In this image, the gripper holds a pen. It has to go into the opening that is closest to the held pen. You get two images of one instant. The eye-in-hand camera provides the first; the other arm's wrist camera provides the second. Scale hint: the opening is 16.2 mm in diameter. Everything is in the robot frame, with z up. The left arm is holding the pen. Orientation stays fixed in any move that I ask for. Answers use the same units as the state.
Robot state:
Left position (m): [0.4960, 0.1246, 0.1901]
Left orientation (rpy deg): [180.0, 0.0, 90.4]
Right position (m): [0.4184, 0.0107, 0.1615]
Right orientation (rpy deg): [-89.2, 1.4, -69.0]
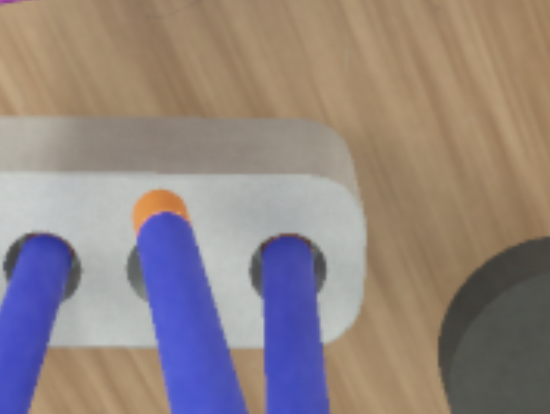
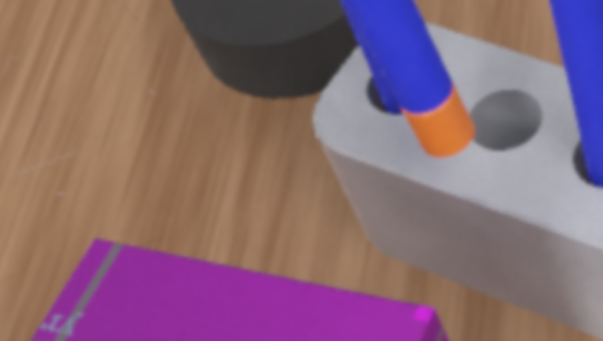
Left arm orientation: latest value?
[180.0, 0.0, 90.4]
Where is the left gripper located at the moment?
[0.4960, 0.1246, 0.1901]
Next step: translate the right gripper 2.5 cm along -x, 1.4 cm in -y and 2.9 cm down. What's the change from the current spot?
[-0.0250, -0.0140, -0.0290]
